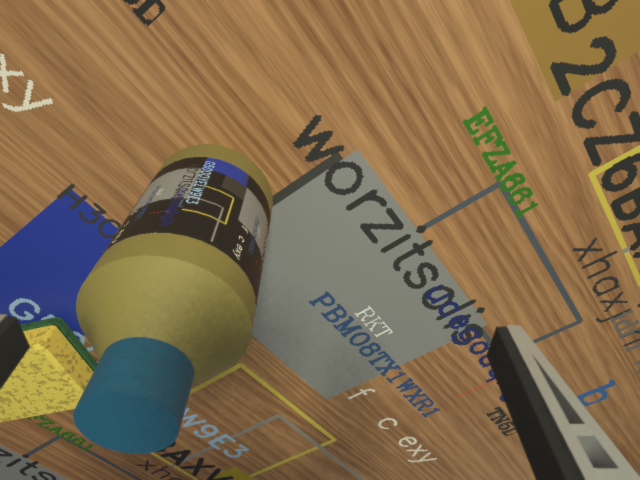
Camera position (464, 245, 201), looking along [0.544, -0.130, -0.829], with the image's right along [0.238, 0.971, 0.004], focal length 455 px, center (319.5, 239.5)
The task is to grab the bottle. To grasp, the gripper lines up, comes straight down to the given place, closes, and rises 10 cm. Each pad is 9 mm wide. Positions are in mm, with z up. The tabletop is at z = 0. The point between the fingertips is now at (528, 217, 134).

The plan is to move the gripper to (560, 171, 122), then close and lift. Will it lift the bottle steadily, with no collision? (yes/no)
yes
